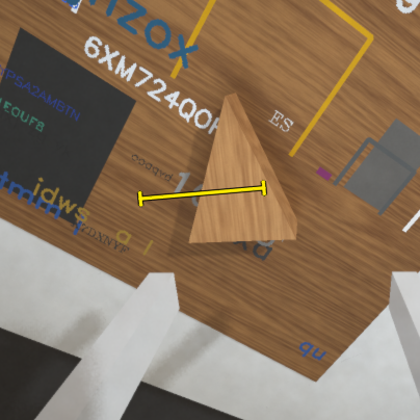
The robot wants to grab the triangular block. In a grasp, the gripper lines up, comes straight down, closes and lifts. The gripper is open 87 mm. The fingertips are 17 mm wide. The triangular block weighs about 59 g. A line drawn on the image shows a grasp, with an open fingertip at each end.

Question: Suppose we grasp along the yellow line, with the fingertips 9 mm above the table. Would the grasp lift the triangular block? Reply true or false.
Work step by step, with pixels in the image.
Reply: Open fingertips: (140, 198) and (263, 187)
Way in: a finger hits the triangular block at (271, 189).
Answer: false
